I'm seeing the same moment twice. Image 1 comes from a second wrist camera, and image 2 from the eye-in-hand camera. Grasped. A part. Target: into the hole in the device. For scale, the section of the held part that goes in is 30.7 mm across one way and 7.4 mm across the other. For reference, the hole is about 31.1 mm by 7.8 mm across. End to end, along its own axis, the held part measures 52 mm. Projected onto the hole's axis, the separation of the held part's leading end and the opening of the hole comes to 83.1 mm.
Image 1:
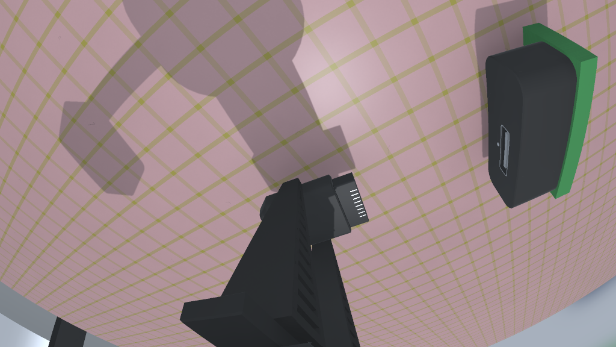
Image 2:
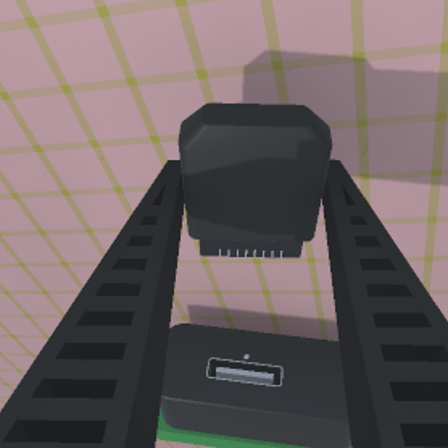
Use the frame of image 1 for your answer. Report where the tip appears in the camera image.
x=361, y=197
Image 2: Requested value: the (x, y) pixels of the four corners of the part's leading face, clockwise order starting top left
x=201, y=236, x=299, y=238, x=300, y=258, x=199, y=256
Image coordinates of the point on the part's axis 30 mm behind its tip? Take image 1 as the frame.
x=307, y=215
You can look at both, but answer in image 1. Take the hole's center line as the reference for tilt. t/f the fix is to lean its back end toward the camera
false
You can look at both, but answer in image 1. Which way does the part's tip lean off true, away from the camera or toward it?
Away
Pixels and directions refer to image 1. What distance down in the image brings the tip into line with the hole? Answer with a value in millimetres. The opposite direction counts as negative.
2.5
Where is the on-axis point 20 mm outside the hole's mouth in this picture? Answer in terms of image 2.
x=244, y=349
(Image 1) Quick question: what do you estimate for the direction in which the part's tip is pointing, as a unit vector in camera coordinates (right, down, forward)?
[0.93, -0.33, -0.15]
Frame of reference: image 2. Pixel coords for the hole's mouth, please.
x=244, y=372
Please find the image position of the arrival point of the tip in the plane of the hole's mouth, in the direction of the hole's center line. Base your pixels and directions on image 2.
x=249, y=368
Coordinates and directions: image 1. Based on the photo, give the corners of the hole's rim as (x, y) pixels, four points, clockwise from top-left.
x=501, y=124, x=509, y=133, x=506, y=176, x=499, y=167
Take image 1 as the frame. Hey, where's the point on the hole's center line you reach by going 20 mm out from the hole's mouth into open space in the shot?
x=473, y=163
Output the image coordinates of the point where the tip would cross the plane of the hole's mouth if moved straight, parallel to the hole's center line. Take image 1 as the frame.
x=502, y=147
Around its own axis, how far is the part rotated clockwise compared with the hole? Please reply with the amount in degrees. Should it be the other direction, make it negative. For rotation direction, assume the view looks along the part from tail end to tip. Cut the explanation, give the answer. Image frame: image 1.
-7
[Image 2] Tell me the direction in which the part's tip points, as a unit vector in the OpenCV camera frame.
[-0.01, 0.70, 0.72]
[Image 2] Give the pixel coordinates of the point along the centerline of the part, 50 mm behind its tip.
x=255, y=122
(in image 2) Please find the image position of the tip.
x=250, y=247
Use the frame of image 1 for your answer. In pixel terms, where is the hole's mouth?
x=504, y=151
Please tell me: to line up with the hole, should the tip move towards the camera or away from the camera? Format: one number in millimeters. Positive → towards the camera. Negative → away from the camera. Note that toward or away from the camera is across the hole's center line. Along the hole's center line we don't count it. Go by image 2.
1.6
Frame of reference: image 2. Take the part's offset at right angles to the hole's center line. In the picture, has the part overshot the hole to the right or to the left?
It has overshot to the right.
